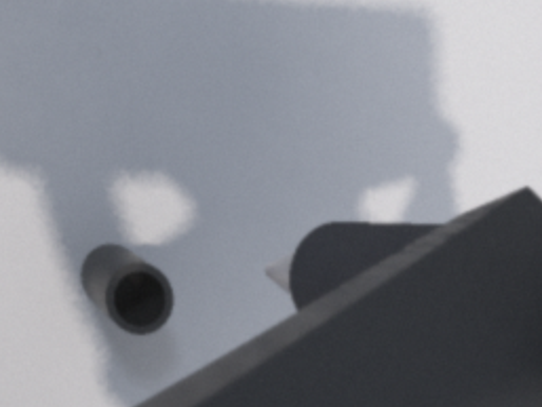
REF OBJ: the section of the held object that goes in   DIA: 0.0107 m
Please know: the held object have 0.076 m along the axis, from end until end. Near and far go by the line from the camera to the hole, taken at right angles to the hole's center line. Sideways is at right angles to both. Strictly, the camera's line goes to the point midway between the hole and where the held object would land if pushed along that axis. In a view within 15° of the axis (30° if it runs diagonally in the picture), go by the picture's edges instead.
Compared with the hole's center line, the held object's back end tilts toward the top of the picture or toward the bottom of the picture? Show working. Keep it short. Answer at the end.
Leading end at [272, 270]
10 mm back along its center line: [307, 275]
If it were straight, that would be at [304, 284]
The difference has a component of 8.7 px toward the top of the picture
At about 8.09 px/mm, that's 8.7 / 8.09 = 1.1 mm
Its back end leans asin(1.1 / 10) = 6° that way, so its leading end points toward the bottom of the picture
Final answer: Up

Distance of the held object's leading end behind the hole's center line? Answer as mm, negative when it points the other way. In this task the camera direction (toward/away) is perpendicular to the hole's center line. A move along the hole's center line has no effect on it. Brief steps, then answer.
Leading end at [272, 270], hole at [139, 299]
Gap along the axis ≈ 87.1 mm
Pushed straight in, it lands at [111, 194]
Its miss has a component of 75.3 px toward the viewer
Scale that way ≈ 4.7 px/mm
Offset = 75.3 / 4.7 = 16.0 mm
Final answer: -16.0

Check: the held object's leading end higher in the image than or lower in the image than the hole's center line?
Higher

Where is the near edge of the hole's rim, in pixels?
[116, 284]

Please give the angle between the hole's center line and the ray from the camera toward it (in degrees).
19 deg
